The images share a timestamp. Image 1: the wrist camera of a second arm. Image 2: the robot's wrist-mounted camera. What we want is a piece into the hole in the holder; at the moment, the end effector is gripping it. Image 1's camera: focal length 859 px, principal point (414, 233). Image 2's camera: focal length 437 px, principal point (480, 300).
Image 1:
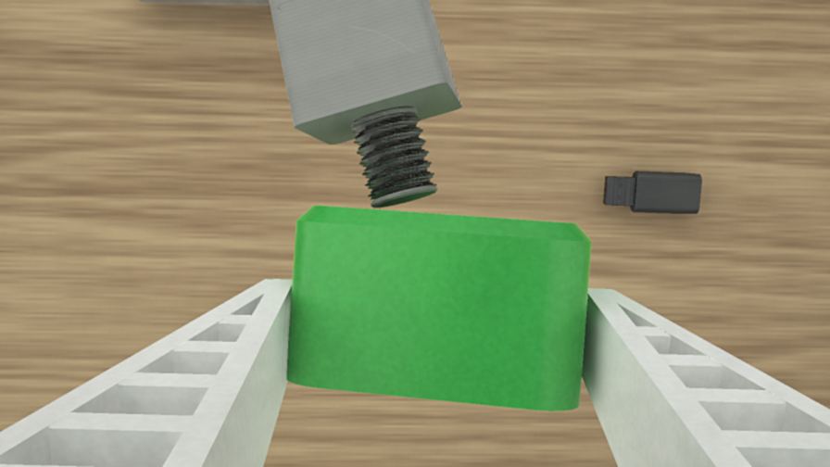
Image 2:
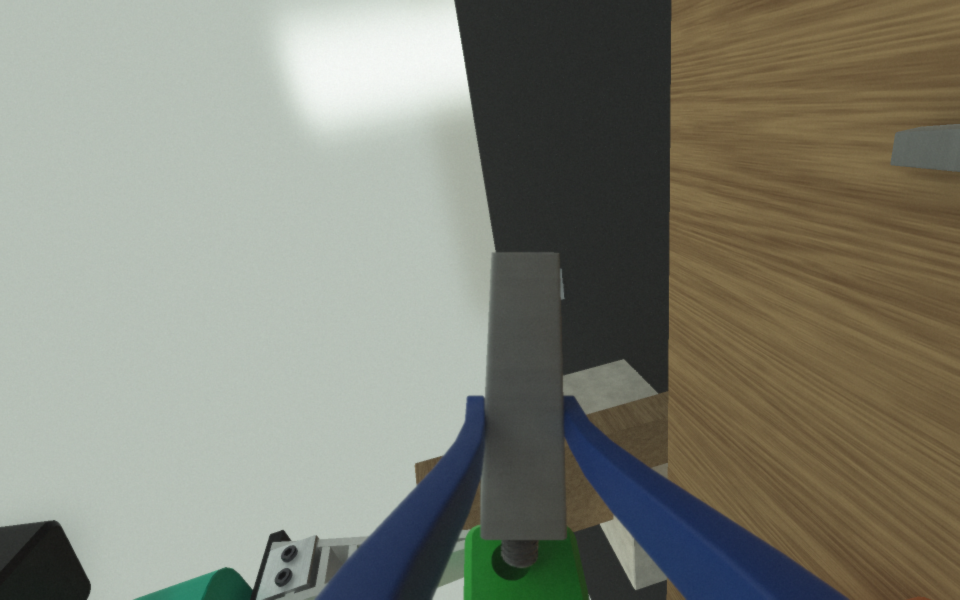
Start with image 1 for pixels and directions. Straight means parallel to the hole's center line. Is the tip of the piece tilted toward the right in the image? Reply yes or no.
yes
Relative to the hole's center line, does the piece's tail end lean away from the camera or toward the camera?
Away
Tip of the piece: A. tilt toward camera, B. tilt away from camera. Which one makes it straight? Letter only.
B
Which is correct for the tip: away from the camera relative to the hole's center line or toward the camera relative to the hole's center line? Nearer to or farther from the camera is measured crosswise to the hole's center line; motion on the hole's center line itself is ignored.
Away
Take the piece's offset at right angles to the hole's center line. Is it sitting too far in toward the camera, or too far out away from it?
Too far out away from it
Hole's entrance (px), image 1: (403, 211)
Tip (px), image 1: (404, 199)
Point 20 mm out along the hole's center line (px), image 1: (413, 64)
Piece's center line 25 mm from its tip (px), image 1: (360, 28)
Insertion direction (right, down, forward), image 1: [-0.07, 1.00, 0.03]
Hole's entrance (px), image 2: (511, 560)
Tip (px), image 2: (519, 555)
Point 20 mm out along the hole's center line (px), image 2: (511, 509)
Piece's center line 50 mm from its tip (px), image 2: (522, 373)
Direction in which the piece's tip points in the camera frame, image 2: [0.00, 0.99, 0.12]
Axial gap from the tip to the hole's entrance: 1.6 mm
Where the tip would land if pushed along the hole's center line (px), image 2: (519, 559)
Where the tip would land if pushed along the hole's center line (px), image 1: (404, 211)
